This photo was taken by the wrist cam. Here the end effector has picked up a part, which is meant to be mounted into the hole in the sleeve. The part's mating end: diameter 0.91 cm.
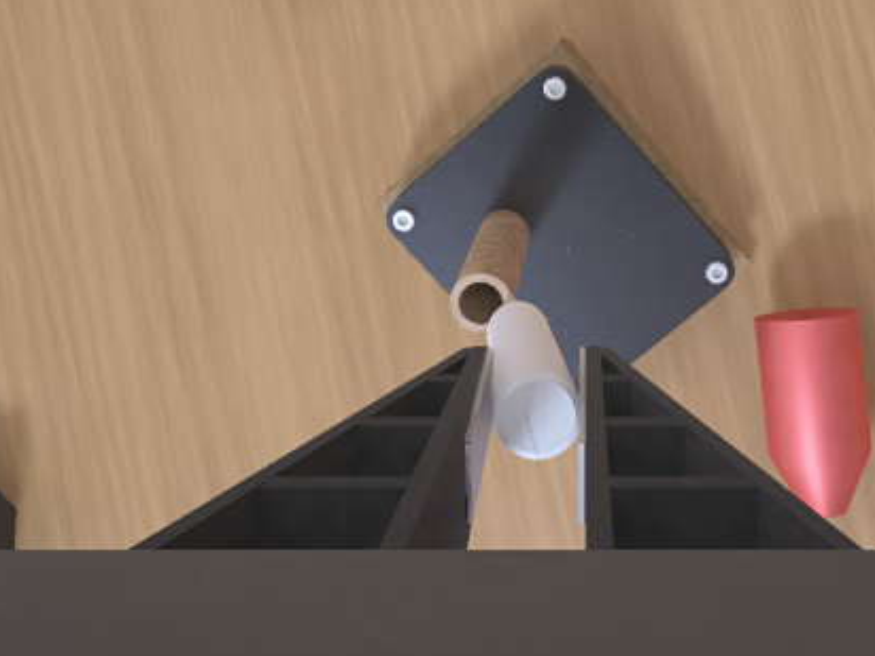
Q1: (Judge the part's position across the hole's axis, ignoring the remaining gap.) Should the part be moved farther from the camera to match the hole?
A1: Yes
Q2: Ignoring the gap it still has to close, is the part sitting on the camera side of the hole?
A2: Yes
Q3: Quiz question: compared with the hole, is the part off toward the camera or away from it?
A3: Toward it
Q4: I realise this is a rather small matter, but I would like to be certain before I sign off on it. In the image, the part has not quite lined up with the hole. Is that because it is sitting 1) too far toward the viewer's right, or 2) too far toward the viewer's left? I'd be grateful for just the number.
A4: 1
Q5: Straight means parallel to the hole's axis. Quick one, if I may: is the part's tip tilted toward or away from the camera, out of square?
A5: Away
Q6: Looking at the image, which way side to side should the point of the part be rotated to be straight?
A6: Right
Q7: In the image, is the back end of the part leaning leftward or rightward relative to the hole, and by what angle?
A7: Rightward, 3°
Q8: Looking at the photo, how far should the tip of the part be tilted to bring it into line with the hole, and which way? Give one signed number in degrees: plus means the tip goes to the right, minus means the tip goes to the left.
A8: 3°
